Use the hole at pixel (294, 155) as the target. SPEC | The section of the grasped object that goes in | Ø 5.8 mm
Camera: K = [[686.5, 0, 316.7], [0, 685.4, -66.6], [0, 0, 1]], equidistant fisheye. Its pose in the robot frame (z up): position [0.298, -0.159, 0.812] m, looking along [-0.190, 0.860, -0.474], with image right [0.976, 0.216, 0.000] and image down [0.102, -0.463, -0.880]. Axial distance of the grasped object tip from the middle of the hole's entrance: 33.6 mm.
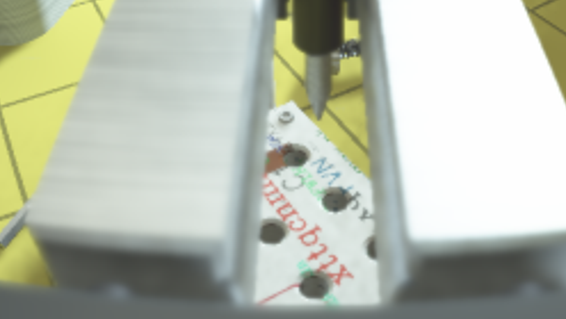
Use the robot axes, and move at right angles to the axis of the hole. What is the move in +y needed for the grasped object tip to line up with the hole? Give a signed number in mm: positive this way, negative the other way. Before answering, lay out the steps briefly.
Move right ≈ -6.1 mm, along [0.97, 0.24, 0.00]
Move away from the camera ≈ 20.5 mm, along [-0.24, 0.97, 0.00]
y: -6.1 × 0.24 + 20.5 × 0.97 = 18.4 mm
Final answer: +18.4
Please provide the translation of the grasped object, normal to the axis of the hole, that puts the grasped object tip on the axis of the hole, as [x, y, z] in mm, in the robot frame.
[-10.8, 18.5, 0.0]
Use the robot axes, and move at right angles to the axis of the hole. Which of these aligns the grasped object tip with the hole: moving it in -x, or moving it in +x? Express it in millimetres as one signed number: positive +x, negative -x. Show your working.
Move right ≈ -6.1 mm, along [0.97, 0.24, 0.00]
Move away from the camera ≈ 20.5 mm, along [-0.24, 0.97, 0.00]
x: -6.1 × 0.97 + 20.5 × -0.24 = -10.8 mm
Final answer: -10.8
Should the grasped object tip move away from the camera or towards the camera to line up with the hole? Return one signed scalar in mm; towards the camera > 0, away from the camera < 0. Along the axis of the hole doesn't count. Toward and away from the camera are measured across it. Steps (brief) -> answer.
Bottom at [318, 119], hole at [294, 155]
Gap along the axis ≈ 33.6 mm
Pushed straight in, it lands at [318, 212]
Its miss has a component of 57.0 px towards the camera
Scale that way ≈ 2.77 px/mm
Offset = 57.0 / 2.77 = 20.6 mm
Final answer: -20.6
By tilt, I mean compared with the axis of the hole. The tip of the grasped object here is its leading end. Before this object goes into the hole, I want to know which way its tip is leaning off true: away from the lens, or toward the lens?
Toward the lens
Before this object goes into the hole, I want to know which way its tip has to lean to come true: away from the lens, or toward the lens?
Away from the lens
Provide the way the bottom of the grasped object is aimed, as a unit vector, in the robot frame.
[0.02, -0.06, -1.00]
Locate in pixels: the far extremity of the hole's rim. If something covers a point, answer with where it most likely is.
[294, 146]
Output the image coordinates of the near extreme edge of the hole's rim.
[294, 164]
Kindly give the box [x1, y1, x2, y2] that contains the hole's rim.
[282, 146, 307, 164]
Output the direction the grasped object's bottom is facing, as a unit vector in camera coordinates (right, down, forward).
[0.01, 0.91, 0.41]
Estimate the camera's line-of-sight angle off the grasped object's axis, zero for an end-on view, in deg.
50
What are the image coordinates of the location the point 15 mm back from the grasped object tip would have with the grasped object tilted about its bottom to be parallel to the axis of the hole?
[318, 68]
